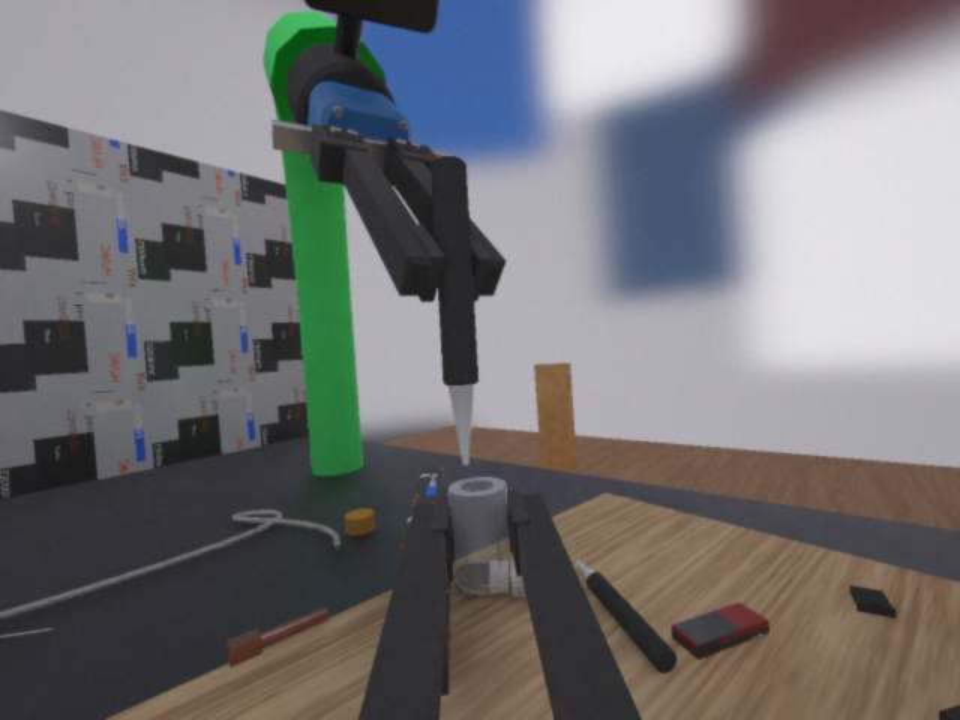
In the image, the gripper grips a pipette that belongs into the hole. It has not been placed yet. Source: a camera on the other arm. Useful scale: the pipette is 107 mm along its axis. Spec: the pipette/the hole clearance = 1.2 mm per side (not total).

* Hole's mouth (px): (477, 485)
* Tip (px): (465, 464)
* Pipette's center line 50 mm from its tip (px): (457, 323)
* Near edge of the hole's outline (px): (477, 491)
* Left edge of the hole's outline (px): (460, 487)
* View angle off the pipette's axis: 77 deg
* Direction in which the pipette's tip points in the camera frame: [0.06, 1.00, -0.02]
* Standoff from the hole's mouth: 7.2 mm
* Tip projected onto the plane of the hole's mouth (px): (467, 484)

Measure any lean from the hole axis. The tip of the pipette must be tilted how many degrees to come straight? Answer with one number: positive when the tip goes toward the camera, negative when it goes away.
-2°

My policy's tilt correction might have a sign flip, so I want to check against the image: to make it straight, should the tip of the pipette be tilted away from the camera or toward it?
The tip should be tilted away from the camera.

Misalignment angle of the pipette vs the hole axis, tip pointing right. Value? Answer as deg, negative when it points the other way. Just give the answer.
-1

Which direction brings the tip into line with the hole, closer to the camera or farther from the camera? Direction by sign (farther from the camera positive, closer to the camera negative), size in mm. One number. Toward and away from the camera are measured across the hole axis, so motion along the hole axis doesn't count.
-2.4
